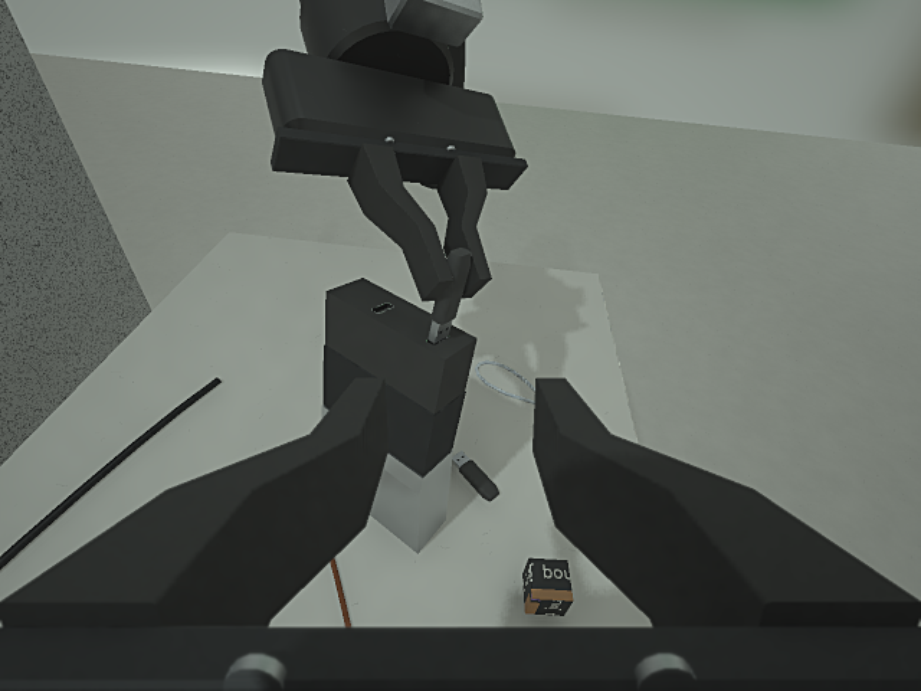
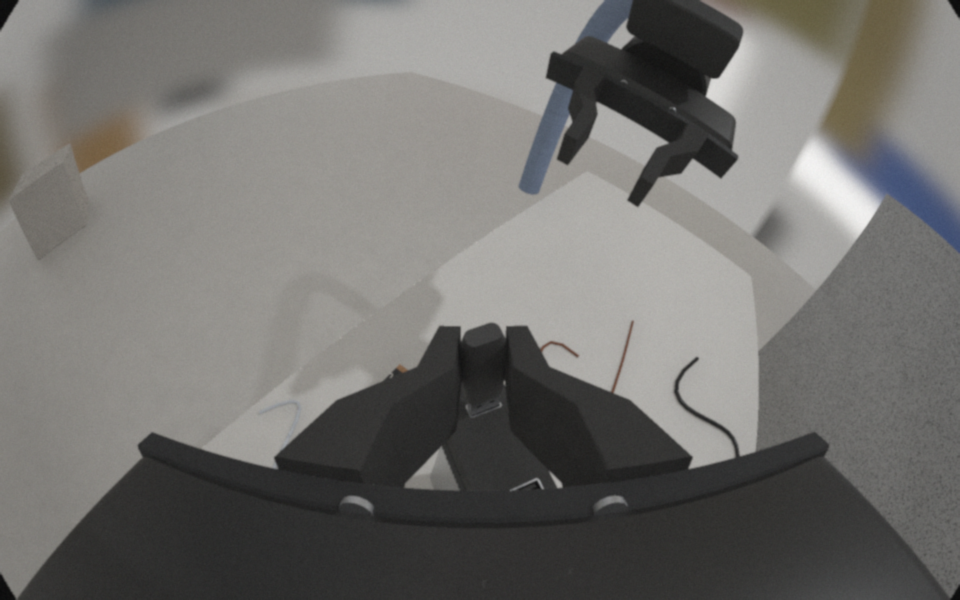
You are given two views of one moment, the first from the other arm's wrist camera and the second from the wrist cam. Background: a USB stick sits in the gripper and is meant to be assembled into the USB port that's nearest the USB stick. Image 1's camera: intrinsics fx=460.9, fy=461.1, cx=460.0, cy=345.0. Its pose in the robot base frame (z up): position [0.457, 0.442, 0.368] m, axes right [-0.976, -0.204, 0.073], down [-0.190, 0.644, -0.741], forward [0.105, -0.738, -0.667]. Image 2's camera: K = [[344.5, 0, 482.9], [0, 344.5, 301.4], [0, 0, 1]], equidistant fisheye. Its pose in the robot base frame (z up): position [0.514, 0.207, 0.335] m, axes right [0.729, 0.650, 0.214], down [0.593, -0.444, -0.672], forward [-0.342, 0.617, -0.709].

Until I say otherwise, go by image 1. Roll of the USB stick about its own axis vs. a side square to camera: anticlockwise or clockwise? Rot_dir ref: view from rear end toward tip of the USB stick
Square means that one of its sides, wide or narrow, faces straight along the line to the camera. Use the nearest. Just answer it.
Clockwise
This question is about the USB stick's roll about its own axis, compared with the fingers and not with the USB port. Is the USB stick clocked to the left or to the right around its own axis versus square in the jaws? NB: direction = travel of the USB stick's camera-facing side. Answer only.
Right
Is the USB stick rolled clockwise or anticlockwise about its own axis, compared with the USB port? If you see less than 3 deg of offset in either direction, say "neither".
neither
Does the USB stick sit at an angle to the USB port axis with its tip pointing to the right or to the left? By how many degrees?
Left, 4 deg
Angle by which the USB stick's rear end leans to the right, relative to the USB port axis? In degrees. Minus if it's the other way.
4
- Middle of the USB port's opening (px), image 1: [437, 338]
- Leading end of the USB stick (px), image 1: [438, 337]
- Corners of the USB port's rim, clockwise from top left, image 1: [426, 340], [441, 332], [448, 336], [434, 345]
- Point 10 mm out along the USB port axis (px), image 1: [440, 321]
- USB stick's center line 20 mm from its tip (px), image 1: [447, 304]
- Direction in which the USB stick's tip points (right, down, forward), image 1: [-0.24, 0.80, 0.54]
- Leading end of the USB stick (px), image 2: [483, 405]
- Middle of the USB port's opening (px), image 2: [483, 405]
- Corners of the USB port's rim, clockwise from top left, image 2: [466, 406], [495, 395], [500, 405], [471, 416]
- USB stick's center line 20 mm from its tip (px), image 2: [483, 381]
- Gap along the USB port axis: 0.4 mm
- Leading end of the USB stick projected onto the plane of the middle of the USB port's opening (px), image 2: [483, 405]
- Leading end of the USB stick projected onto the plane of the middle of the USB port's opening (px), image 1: [437, 338]
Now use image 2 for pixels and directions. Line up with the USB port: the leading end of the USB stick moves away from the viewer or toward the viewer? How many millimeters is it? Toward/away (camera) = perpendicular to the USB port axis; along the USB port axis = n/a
Toward, 0.1 mm
